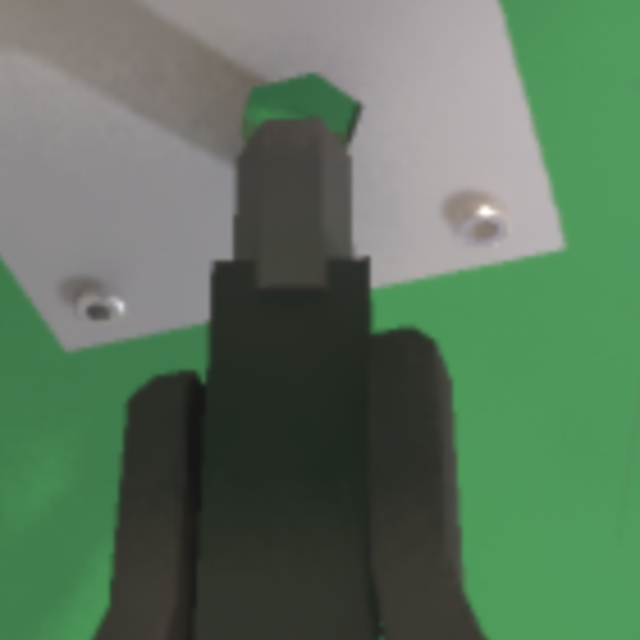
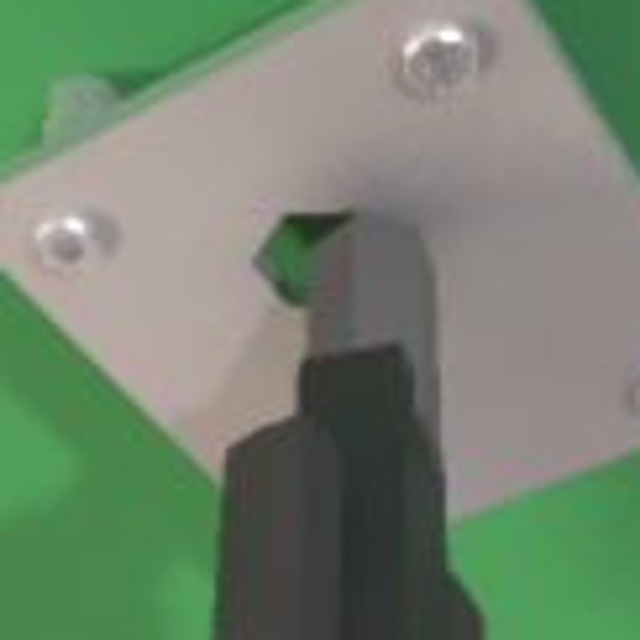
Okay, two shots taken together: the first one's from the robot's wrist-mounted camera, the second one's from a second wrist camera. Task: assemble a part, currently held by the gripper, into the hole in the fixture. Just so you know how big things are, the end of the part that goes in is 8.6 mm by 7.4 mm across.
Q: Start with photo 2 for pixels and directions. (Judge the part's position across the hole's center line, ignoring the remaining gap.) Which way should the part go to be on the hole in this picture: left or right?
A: left
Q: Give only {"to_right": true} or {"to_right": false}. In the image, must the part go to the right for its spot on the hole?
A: {"to_right": false}
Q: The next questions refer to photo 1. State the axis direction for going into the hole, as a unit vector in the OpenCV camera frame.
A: [0.02, -0.82, 0.58]
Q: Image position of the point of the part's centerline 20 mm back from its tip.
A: (291, 362)
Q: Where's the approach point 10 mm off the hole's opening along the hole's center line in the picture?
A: (300, 221)
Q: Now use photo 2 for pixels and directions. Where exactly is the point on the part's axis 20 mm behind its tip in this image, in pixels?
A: (373, 493)
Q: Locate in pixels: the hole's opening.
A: (323, 261)
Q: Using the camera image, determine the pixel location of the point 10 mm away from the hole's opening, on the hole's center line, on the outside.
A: (323, 370)
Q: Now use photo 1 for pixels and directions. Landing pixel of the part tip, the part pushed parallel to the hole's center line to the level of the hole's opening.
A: (293, 151)
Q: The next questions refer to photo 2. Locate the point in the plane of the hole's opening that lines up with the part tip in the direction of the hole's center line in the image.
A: (372, 258)
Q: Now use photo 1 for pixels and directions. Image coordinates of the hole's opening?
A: (300, 120)
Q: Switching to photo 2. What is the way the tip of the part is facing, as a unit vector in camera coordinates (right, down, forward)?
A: [0.02, -0.80, 0.60]
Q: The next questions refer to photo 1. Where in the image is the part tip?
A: (293, 153)
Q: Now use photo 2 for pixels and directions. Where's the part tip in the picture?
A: (372, 260)
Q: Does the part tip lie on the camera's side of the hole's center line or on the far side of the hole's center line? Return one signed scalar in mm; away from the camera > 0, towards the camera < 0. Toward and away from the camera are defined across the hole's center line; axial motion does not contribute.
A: -0.2
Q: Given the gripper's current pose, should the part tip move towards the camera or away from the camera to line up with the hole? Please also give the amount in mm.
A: 0.2 mm away
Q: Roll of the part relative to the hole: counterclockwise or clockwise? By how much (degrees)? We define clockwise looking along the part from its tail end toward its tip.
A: 16° clockwise
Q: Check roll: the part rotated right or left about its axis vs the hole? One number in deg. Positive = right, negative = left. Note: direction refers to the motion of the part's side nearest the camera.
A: 16
